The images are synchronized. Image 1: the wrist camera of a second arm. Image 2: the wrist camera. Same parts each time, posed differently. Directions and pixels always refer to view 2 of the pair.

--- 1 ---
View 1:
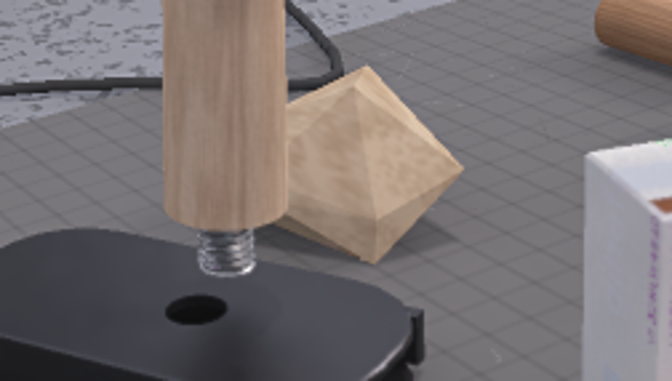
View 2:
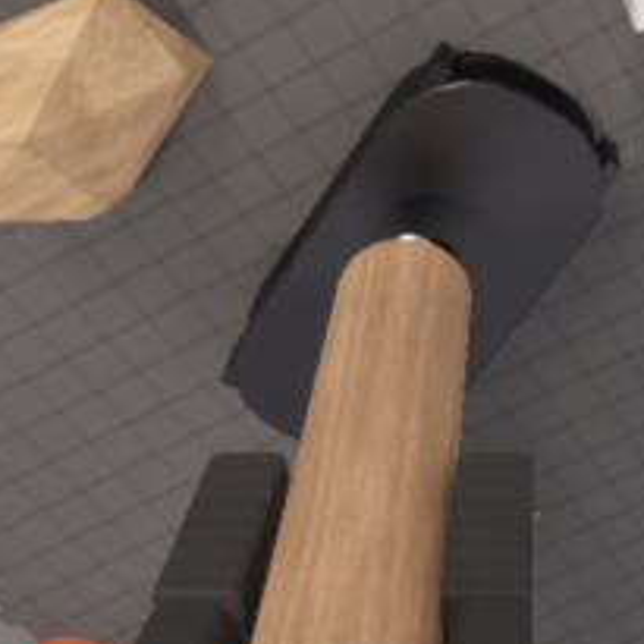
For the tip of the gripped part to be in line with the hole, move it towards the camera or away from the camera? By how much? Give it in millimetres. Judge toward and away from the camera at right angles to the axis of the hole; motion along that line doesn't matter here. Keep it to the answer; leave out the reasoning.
away, 5.6 mm
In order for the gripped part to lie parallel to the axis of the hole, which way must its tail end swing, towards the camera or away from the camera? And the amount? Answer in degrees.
away, 3.5 degrees
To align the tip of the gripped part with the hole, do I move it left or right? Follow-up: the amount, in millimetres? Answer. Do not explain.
right, 3.5 mm
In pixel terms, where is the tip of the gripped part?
(410, 258)

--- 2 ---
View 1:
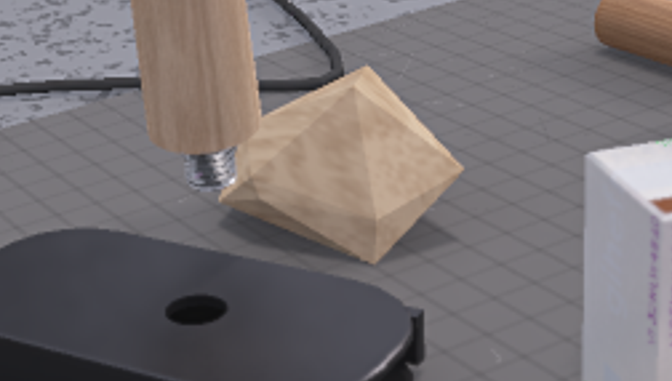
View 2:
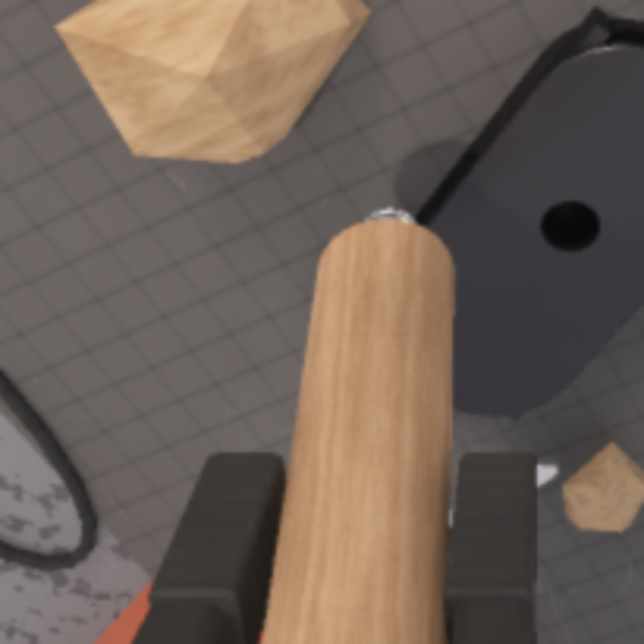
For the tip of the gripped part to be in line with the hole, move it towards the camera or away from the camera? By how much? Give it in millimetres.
away, 1.5 mm
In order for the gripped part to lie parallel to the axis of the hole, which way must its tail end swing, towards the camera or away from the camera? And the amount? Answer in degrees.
towards, 1.7 degrees
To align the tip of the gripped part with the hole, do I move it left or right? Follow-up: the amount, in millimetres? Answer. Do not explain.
right, 32.1 mm
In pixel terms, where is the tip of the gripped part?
(389, 230)

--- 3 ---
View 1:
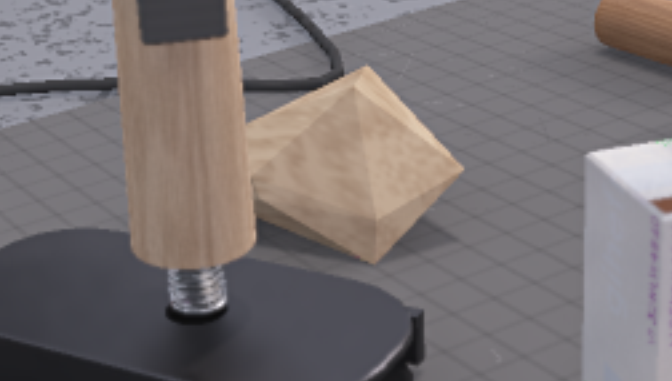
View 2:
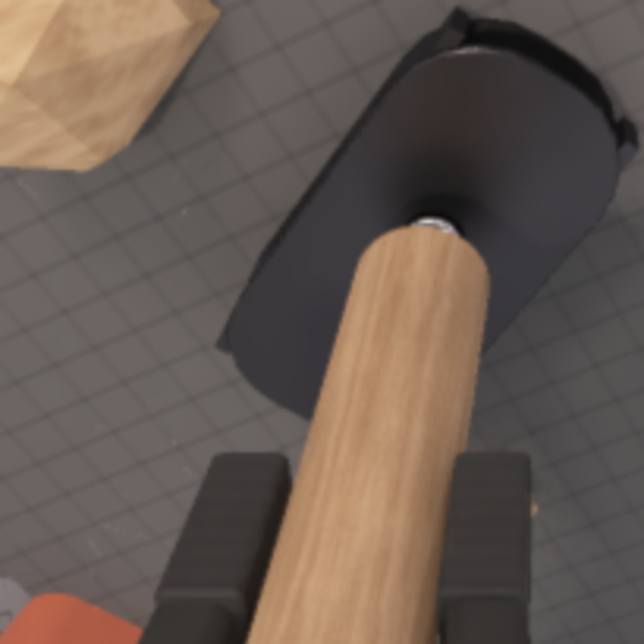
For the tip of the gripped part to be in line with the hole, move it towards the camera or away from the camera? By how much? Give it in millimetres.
away, 0.5 mm
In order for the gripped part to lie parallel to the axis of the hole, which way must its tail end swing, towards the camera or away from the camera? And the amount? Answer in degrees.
away, 0.4 degrees
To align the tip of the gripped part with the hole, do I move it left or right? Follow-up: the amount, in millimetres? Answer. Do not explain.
right, 0.1 mm
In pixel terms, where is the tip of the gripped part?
(432, 241)

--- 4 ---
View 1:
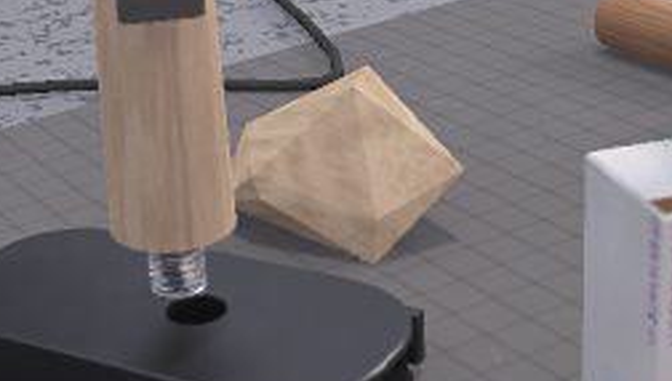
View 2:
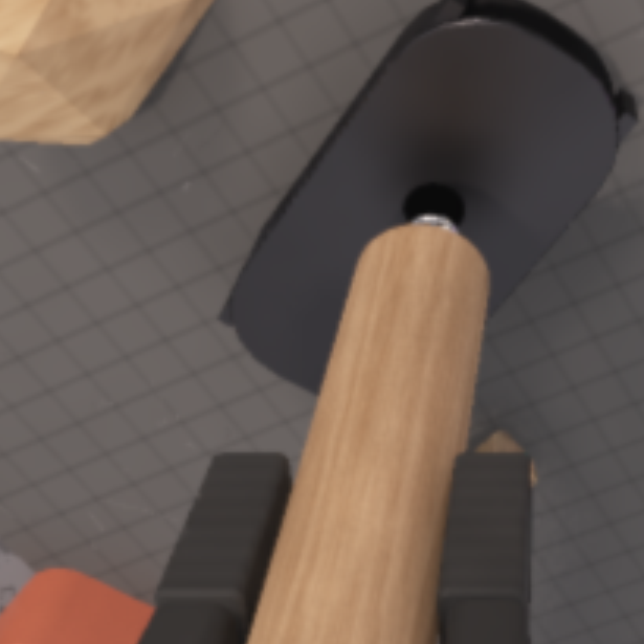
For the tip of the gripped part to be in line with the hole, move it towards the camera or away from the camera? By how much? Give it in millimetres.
towards, 2.6 mm
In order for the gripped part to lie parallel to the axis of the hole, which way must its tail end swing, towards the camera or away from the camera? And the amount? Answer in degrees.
away, 0.2 degrees
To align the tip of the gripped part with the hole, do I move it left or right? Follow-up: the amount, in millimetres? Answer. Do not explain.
left, 0.6 mm
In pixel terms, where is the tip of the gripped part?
(432, 238)

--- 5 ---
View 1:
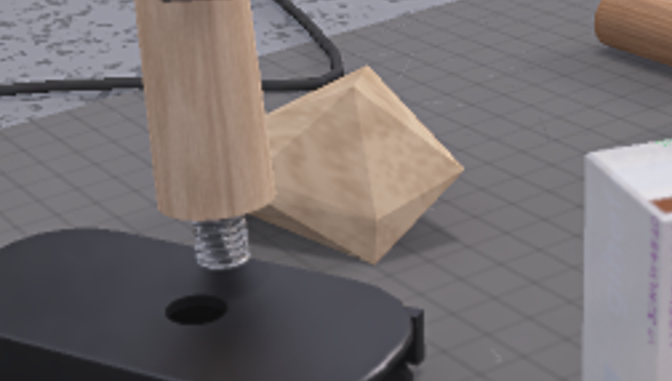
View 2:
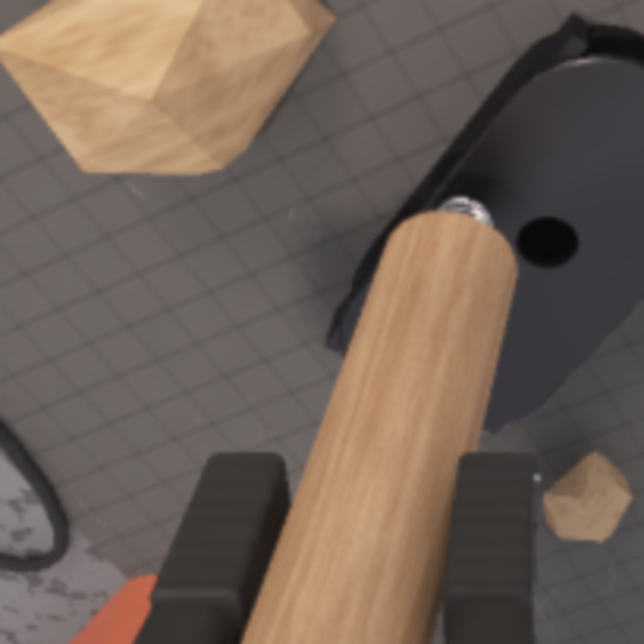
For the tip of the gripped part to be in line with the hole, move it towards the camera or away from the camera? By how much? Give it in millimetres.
away, 4.9 mm
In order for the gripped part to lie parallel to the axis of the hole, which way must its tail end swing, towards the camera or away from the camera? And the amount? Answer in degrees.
towards, 2.4 degrees
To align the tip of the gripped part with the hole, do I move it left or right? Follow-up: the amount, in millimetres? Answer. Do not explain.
right, 14.9 mm
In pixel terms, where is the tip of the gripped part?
(464, 220)

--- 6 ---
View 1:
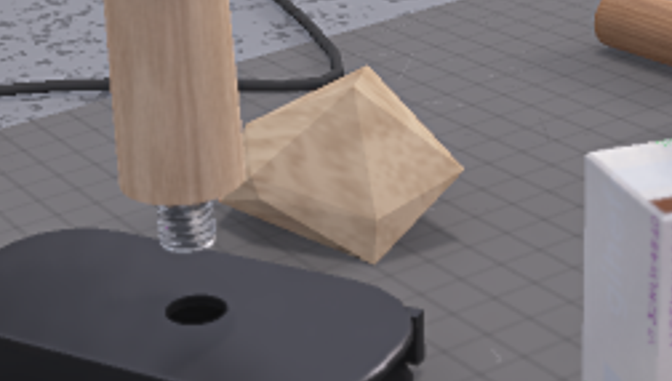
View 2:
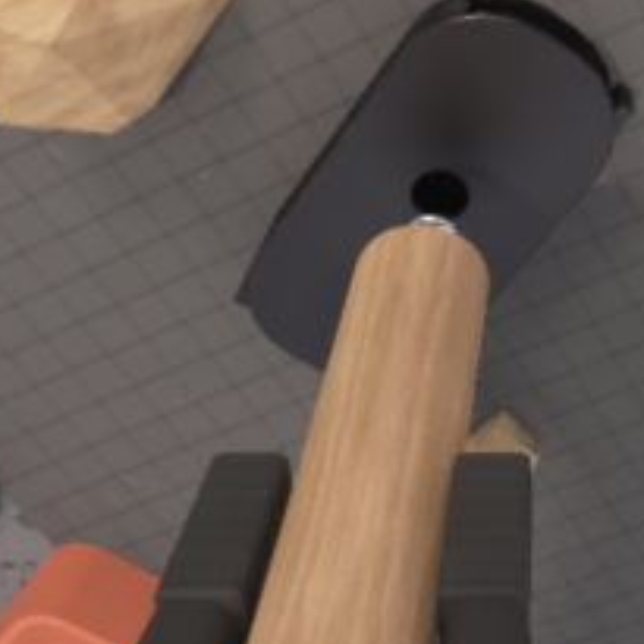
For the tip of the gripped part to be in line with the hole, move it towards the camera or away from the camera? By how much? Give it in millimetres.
towards, 0.3 mm
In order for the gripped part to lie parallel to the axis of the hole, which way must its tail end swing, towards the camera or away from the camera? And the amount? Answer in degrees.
away, 0.1 degrees
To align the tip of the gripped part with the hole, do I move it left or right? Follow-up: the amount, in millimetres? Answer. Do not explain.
left, 0.1 mm
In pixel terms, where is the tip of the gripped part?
(431, 238)
